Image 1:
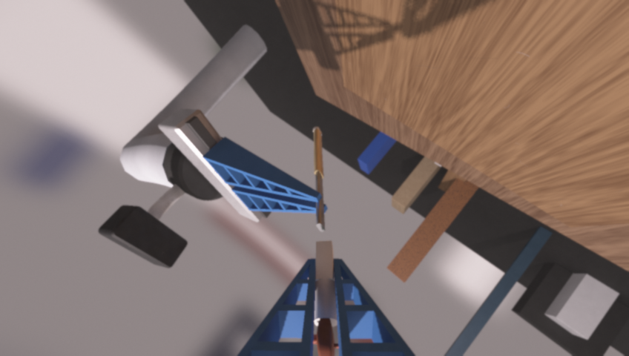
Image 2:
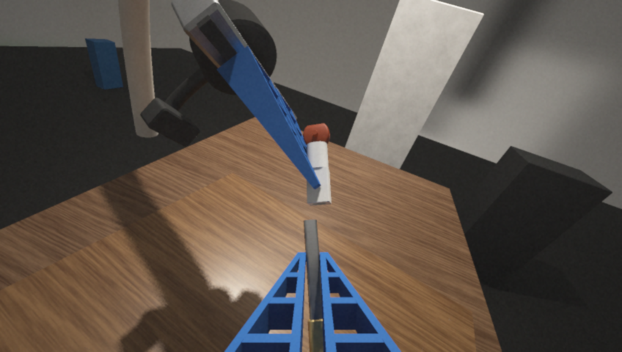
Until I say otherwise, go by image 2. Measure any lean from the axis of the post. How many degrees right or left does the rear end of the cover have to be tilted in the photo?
3° left.

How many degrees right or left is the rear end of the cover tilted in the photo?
3° right.

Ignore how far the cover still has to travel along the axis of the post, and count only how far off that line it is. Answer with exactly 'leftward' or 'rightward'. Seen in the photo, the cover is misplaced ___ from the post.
rightward

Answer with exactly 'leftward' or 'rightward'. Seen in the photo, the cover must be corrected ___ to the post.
leftward

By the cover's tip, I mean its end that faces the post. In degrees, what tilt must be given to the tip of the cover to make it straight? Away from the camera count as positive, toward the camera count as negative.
-3°
